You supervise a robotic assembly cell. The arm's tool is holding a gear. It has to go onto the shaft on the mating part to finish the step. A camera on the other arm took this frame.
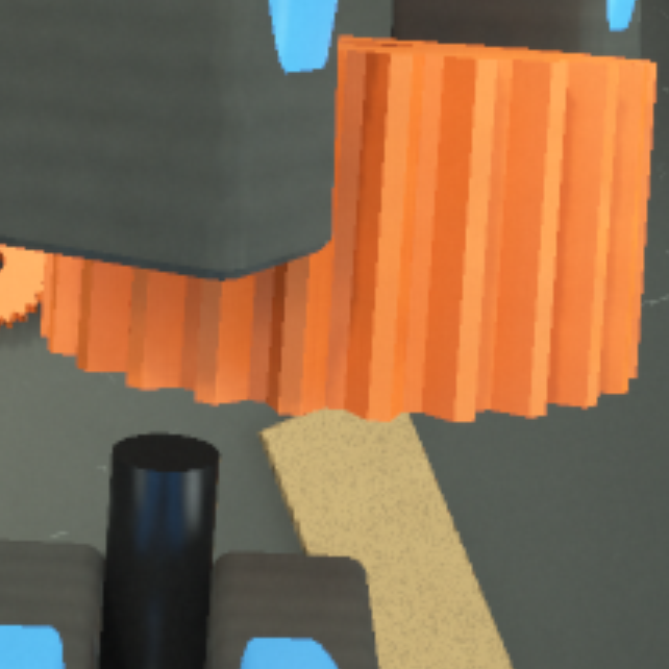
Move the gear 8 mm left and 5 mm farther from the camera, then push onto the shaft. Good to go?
No. Swing the gear's rear end 4° closer to the camera, pivoting on its leading end. Then make that move, and push it straight on.
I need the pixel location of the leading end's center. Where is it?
[336, 342]
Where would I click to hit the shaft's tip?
[166, 452]
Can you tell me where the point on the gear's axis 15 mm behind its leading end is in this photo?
[355, 43]
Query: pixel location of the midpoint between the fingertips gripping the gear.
[365, 184]
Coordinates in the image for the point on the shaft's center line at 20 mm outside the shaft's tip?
[190, 79]
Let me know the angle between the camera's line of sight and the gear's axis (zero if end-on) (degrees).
78°
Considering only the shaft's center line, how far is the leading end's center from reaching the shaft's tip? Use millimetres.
8 mm
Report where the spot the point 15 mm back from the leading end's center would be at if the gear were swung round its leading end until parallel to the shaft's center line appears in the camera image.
[358, 44]
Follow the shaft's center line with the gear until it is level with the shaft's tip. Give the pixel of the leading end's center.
[324, 496]
